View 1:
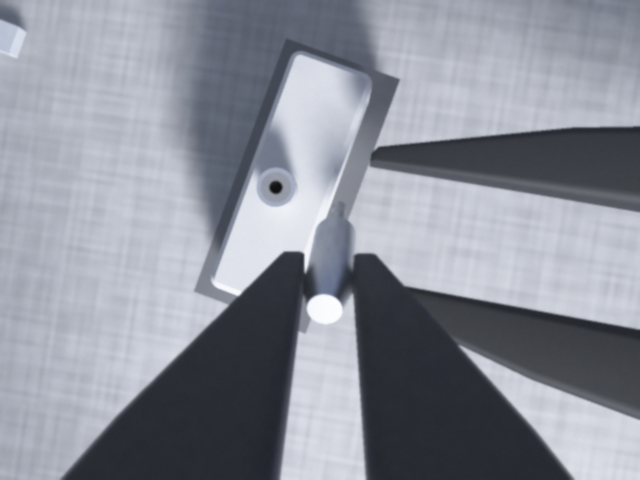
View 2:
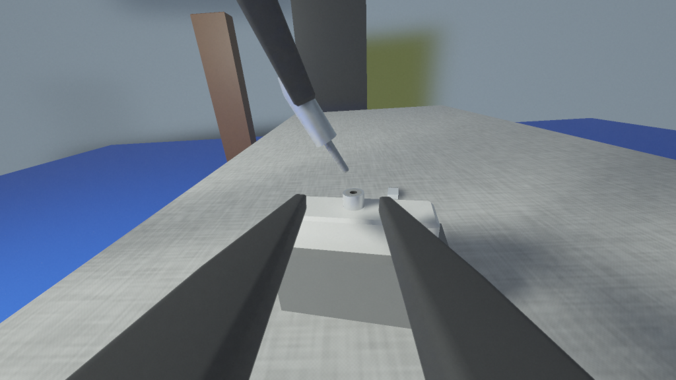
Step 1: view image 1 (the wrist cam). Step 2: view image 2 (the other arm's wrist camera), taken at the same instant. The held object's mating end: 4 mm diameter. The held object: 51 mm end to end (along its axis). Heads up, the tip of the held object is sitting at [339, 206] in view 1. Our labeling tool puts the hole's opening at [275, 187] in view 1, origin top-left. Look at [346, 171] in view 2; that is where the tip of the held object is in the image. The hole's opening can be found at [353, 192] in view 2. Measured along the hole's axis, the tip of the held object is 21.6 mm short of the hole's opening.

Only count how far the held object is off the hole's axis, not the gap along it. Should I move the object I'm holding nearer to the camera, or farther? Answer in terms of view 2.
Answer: I should move it farther.
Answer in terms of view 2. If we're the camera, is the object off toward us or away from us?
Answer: toward us
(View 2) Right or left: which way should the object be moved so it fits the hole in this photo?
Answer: right
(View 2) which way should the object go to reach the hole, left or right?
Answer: right
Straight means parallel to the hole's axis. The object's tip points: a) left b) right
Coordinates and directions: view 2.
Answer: b
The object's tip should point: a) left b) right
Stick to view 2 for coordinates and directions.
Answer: a
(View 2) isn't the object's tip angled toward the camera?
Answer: no
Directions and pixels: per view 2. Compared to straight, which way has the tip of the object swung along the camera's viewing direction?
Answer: Away from the camera
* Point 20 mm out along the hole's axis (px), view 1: [267, 181]
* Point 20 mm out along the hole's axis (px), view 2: [352, 160]
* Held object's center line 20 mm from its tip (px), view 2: [324, 136]
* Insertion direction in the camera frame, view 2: [0.06, 0.91, 0.40]
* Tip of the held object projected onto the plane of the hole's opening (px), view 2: [347, 210]
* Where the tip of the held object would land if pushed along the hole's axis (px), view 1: [340, 209]
